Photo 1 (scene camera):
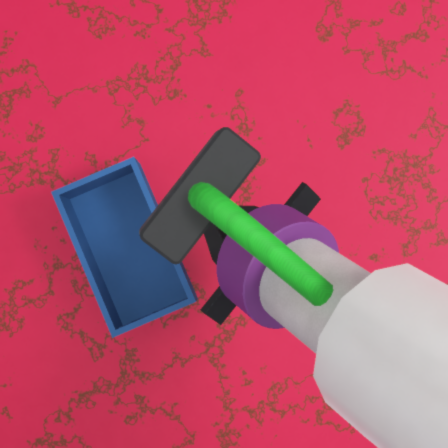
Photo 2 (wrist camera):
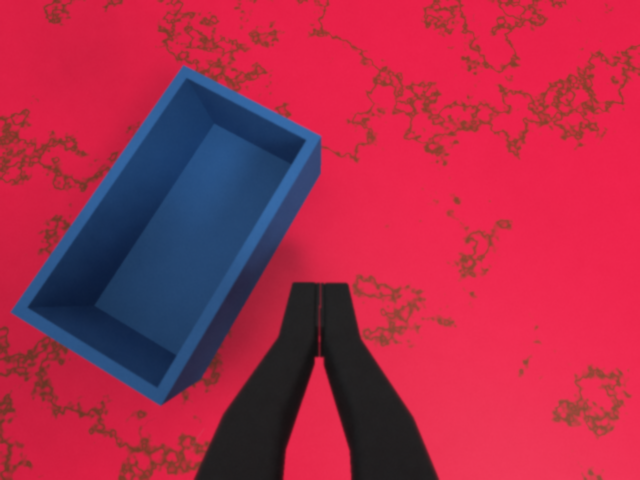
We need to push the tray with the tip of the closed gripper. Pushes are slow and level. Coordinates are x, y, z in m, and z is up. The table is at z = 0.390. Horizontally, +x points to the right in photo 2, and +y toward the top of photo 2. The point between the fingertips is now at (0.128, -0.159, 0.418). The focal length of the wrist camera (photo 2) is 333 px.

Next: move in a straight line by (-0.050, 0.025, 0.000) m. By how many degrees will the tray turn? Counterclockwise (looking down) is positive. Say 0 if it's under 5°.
0
